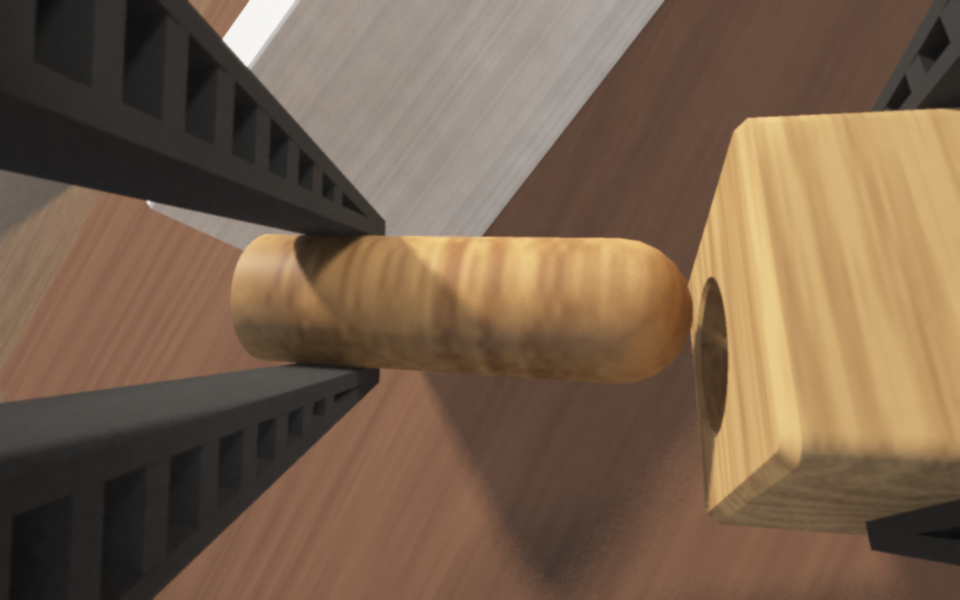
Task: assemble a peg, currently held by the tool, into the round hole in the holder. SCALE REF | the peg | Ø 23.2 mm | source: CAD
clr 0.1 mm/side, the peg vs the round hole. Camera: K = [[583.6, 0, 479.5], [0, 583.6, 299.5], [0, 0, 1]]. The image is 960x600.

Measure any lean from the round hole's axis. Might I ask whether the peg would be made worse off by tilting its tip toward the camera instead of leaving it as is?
Yes
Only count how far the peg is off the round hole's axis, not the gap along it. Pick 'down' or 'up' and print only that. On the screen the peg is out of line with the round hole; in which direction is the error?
up
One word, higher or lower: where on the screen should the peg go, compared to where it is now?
lower
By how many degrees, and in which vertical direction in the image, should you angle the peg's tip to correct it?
2° up
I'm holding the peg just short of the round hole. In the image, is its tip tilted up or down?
Down
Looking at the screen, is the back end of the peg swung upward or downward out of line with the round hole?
upward
